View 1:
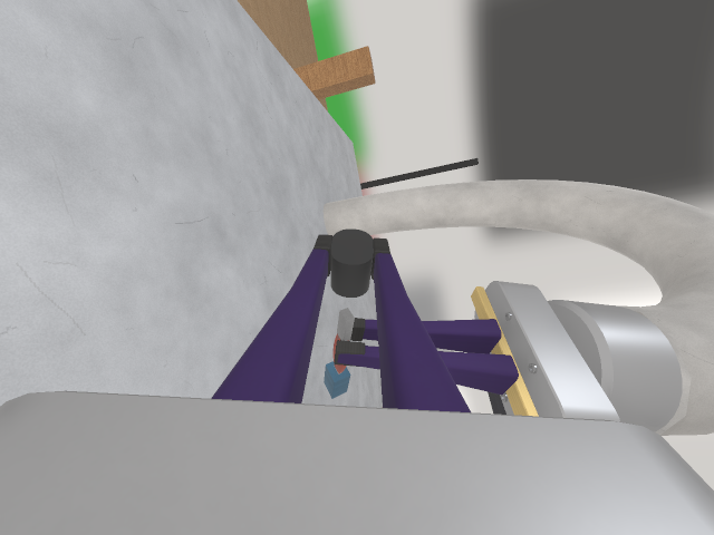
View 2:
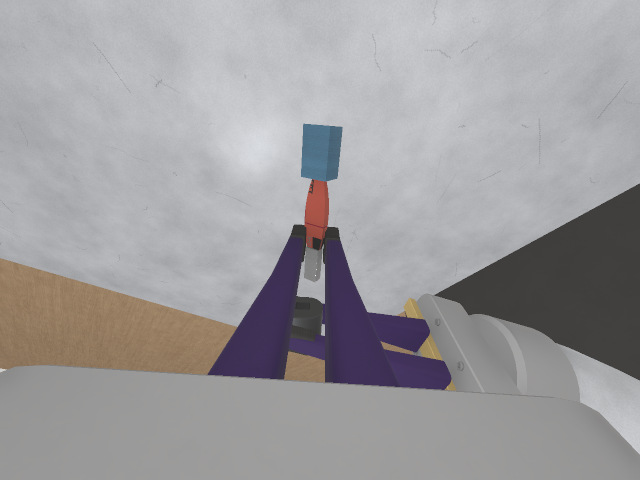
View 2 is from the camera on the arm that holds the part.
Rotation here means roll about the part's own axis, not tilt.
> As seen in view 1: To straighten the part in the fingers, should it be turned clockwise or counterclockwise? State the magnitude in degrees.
Clockwise, 31°
